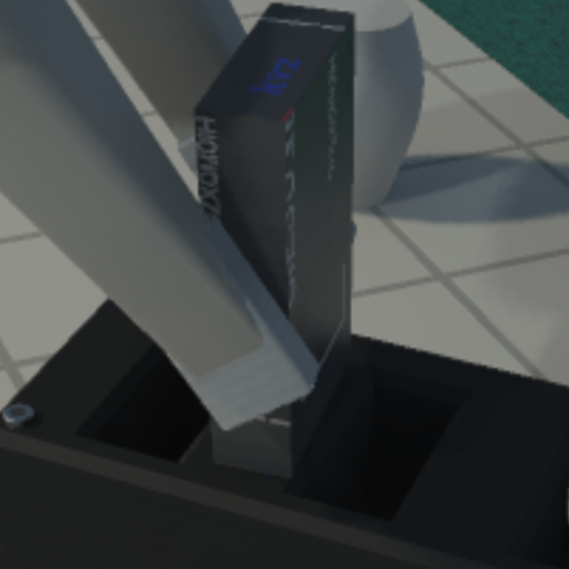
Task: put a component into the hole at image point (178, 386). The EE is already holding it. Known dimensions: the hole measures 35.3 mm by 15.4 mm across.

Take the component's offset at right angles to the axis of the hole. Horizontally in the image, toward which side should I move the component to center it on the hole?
The left.
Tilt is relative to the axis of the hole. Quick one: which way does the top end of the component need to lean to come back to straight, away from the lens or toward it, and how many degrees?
Away from the lens, 4°
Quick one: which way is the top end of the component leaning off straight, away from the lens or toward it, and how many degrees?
Toward the lens, 4°
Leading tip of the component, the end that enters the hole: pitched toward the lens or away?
Away
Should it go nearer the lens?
No
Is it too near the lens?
Yes
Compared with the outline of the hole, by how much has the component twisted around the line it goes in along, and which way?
Anticlockwise, 4°.
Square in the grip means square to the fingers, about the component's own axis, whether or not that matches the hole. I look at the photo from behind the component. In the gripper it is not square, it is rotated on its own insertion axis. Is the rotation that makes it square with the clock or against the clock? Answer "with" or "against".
against
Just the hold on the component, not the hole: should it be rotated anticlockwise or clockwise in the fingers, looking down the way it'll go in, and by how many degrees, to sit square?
Anticlockwise, 9°
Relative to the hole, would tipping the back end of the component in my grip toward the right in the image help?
Yes
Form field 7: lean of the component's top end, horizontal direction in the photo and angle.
Left, 3°
